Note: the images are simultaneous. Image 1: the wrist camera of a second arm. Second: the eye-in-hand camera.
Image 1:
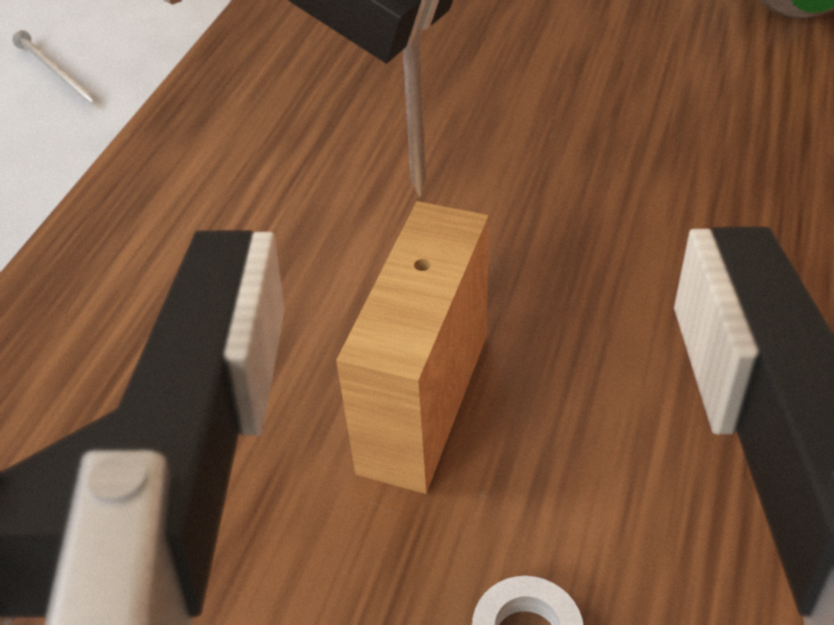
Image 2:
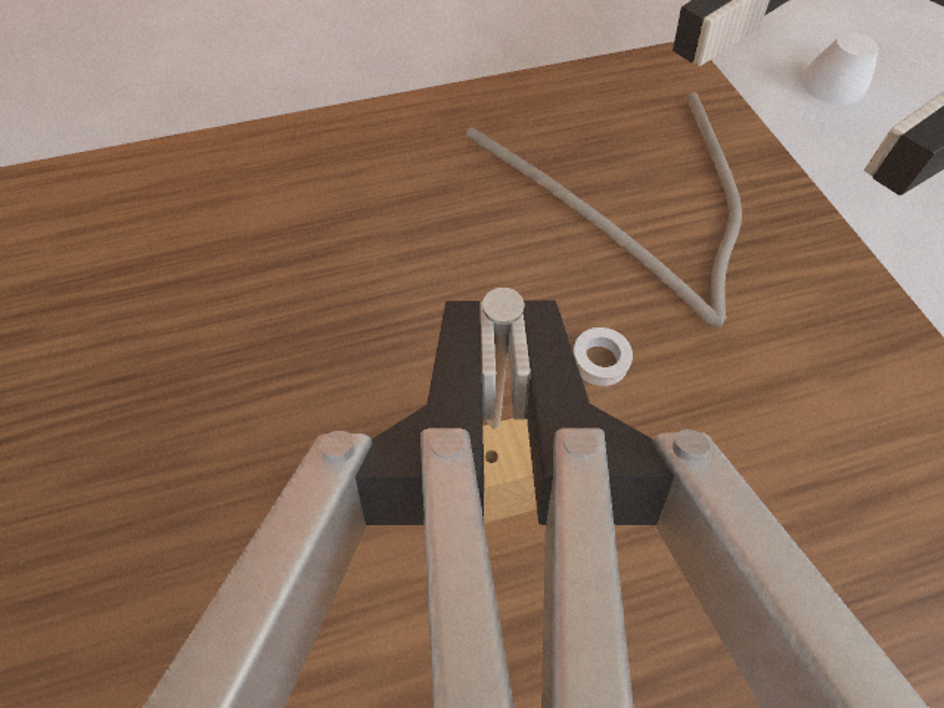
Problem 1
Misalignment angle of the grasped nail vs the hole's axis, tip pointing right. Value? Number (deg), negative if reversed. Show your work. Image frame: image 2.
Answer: Tip at (493, 428)
50 mm back along its center line: (501, 328)
If it were straight, that would be at (501, 328)
The difference has a component of 0.3 px left
At about 5.31 px/mm, that's 0.3 / 5.31 = 0.1 mm
Its back end leans asin(0.1 / 50) = 0° that way
=> 0
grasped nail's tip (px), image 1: (419, 196)
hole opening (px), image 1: (422, 264)
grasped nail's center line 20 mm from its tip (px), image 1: (415, 121)
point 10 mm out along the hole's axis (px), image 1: (420, 234)
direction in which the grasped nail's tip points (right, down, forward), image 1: [0.04, 0.67, 0.74]
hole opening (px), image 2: (491, 456)
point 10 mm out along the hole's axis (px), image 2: (492, 444)
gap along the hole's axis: 21.4 mm
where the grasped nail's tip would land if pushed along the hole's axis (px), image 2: (491, 455)
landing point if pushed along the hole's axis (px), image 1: (423, 265)
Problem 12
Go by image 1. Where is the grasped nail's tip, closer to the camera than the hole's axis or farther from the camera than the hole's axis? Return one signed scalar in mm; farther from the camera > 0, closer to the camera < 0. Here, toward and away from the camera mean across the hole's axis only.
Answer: 0.0
